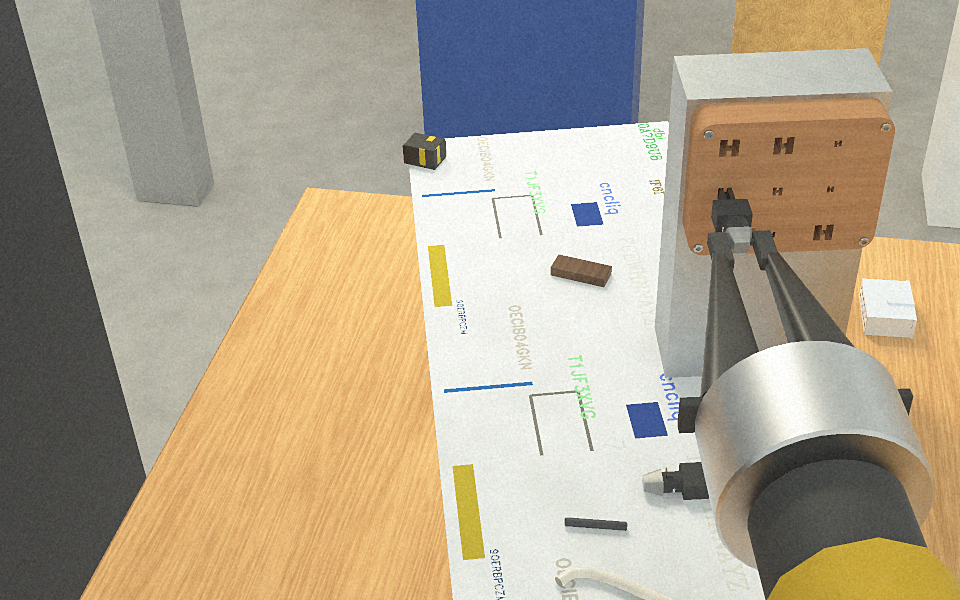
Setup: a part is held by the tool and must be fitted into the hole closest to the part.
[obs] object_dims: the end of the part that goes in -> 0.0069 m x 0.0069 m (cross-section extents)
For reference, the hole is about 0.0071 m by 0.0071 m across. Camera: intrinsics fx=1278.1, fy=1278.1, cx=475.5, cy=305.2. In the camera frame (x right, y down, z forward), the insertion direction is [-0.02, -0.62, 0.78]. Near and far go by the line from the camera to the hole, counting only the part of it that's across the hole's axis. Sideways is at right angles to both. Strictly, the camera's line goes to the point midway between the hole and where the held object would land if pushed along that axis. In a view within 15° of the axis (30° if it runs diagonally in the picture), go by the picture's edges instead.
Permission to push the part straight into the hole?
Yes. It's lined up and straight, so slide it straight in.

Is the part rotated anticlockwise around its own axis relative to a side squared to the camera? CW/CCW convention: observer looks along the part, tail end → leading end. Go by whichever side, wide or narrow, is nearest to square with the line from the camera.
no

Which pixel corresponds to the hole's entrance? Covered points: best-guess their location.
(724, 193)

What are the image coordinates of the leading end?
(725, 195)

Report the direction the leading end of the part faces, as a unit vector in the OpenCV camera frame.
[-0.02, -0.62, 0.78]

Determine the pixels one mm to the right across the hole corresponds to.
2.0

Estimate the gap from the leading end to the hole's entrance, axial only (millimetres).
2

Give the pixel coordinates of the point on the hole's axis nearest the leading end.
(725, 195)

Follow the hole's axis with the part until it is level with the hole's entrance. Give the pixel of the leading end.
(724, 193)
